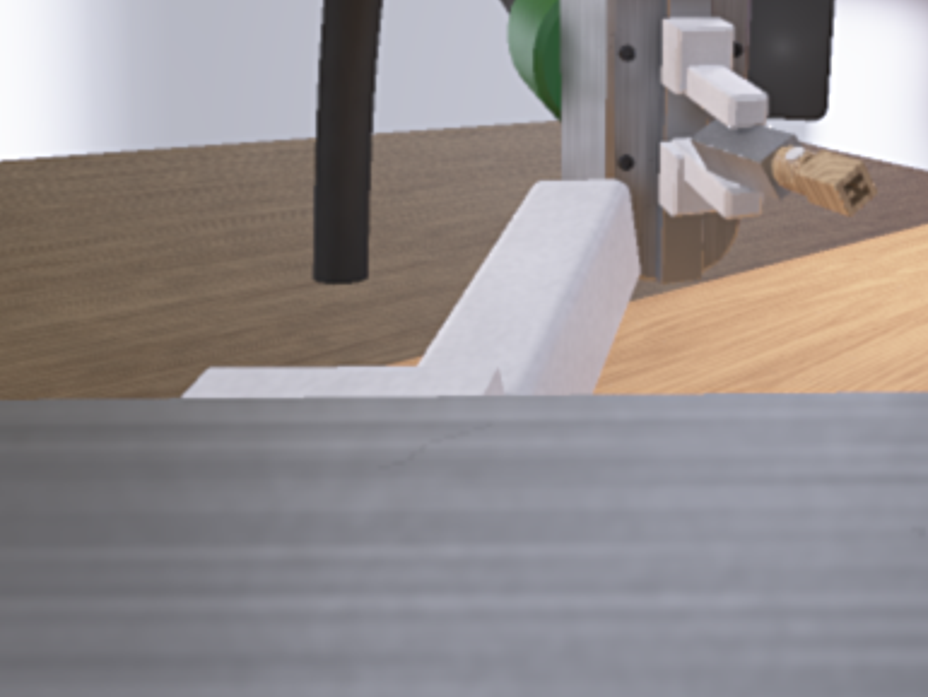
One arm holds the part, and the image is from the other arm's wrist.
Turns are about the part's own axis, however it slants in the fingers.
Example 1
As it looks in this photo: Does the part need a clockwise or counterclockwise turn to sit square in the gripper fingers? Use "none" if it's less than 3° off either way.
clockwise
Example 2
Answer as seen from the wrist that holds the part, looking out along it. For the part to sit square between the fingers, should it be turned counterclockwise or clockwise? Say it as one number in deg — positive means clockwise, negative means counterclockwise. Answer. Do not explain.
-29
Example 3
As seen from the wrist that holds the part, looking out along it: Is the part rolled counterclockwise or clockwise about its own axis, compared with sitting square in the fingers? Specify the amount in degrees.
29° clockwise
